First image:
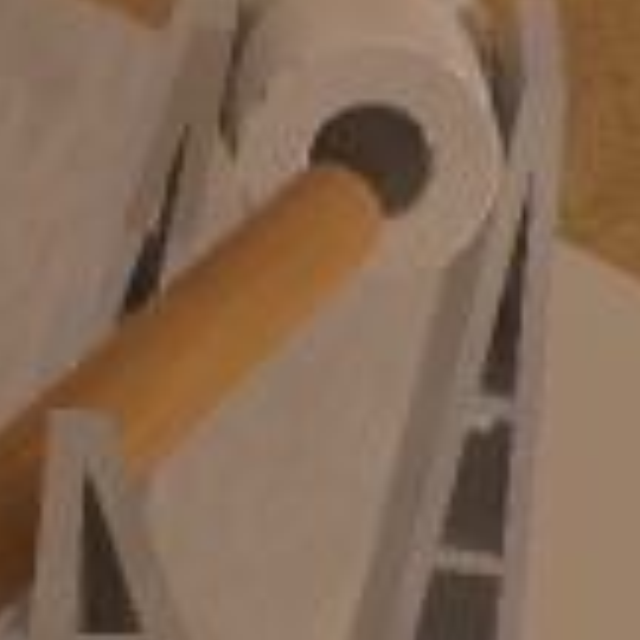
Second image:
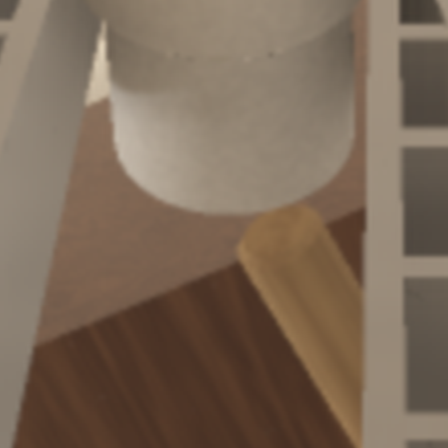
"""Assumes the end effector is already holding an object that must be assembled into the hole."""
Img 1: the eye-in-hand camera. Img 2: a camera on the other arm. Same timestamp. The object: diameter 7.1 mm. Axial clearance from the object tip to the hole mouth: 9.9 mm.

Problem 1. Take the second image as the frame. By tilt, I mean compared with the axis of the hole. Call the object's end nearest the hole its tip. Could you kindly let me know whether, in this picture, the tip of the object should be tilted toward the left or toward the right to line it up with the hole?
The tip should be tilted toward the right.
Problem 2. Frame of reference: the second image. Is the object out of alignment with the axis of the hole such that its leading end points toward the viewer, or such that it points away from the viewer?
away
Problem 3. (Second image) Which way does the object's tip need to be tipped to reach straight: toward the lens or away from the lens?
Toward the lens, by 6.1°.
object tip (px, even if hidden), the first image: [335, 212]
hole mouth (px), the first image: [370, 163]
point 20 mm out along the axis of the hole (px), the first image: [387, 270]
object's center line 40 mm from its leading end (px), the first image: [77, 447]
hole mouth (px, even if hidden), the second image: [234, 135]
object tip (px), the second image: [275, 231]
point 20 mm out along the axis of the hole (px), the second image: [245, 314]
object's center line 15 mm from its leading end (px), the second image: [351, 357]
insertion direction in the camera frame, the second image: [0.00, -0.85, -0.53]
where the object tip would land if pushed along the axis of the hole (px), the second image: [271, 138]
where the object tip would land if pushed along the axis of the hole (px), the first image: [328, 162]
